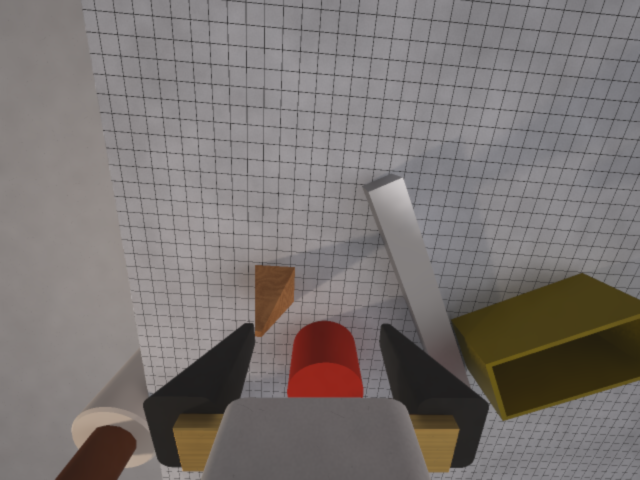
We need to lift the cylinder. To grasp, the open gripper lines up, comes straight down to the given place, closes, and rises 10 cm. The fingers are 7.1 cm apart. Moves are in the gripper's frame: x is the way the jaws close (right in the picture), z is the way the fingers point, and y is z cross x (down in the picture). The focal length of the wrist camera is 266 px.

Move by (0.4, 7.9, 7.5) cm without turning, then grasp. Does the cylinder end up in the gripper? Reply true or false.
true

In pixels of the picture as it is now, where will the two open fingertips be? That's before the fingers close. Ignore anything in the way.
(283, 351) and (360, 352)

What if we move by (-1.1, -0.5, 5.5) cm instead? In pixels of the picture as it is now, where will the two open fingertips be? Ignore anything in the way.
(256, 280) and (350, 281)

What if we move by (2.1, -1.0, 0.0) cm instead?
(291, 318) and (419, 318)

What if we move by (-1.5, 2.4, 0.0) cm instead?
(231, 366) and (350, 367)

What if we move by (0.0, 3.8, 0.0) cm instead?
(259, 385) and (374, 385)

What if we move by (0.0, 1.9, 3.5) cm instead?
(268, 323) and (367, 323)

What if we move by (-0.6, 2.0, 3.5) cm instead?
(258, 324) and (358, 324)

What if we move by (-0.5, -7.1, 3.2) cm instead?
(250, 197) and (369, 198)

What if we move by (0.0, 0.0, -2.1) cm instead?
(244, 361) and (389, 361)
